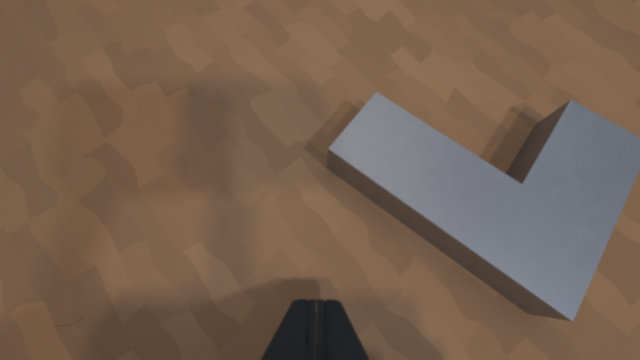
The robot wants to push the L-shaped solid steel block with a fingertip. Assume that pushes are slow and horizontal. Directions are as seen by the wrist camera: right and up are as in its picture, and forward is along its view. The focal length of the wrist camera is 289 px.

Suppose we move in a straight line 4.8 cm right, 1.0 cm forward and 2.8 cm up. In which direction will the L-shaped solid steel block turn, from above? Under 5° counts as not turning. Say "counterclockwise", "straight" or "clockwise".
straight
